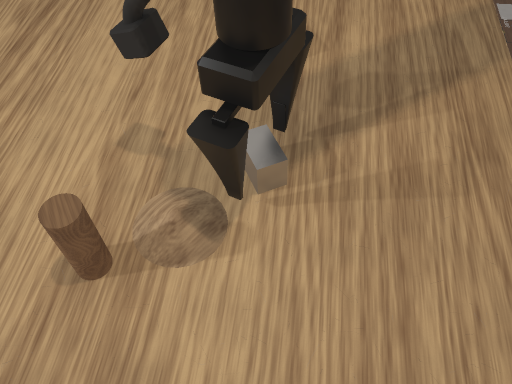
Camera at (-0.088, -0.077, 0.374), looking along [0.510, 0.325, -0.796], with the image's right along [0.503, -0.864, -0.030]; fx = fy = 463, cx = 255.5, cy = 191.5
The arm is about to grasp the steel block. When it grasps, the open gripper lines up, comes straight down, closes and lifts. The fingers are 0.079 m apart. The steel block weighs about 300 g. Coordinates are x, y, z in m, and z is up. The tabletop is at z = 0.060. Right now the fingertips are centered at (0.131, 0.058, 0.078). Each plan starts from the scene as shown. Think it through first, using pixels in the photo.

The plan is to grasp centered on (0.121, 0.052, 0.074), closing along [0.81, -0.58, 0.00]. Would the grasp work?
Open fingertips: (214, 190) and (300, 159)
Their height above the table: 0.014 m
Way in: clear.
The fingers overlap it by 0.018 m from their tips.
Width at the pads: 0.028 m
Once gripped, the pads press on it about 5° from head-on.
Weight: about 300 g
Center of mass: (262, 159), 0.013 m horizontally from the middle of where it's gripped
The pads can hold that.
Answer: Yes.

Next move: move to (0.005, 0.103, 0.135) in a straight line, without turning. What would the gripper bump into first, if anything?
Path of the gripper's tip: (259, 161) to (96, 208)
Height above the table: 0.018 m to 0.075 m
After 0.013 m, a finger hits the steel block at (266, 131).
Answer: The steel block

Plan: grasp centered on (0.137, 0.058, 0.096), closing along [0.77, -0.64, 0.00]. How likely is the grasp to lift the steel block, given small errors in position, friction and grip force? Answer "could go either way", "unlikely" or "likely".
Open fingertips: (215, 155) and (305, 128)
Their height above the table: 0.036 m
Way in: clear.
Between the pads: nothing. They close 0.004 m short of it.
Answer: unlikely

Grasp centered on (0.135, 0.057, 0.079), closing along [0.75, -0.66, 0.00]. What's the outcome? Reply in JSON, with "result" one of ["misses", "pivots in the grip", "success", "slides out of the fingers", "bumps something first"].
Open fingertips: (217, 169) and (305, 145)
Their height above the table: 0.019 m
Way in: clear.
The fingers overlap it by 0.014 m from their tips.
Width at the pads: 0.027 m
Once gripped, the pads press on it head-on.
Weight: about 300 g
Center of mass: (262, 159), 0.001 m horizontally from the middle of where it's gripped
The pads can hold that.
Answer: {"result": "success"}

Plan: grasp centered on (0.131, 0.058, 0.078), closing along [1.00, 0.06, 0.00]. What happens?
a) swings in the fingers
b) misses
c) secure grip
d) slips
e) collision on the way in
Open fingertips: (237, 194) and (278, 130)
Their height above the table: 0.018 m
Way in: clear.
The fingers overlap it by 0.014 m from their tips.
Width at the pads: 0.041 m
Once gripped, the pads press on it about 10° from head-on.
Weight: about 300 g
Center of mass: (262, 159), 0.001 m horizontally from the middle of where it's gripped
The pads can hold that.
Answer: c

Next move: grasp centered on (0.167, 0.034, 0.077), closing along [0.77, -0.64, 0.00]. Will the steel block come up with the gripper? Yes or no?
Open fingertips: (260, 157) and (343, 132)
Their height above the table: 0.017 m
Way in: a finger hits the steel block at (261, 149).
Answer: No
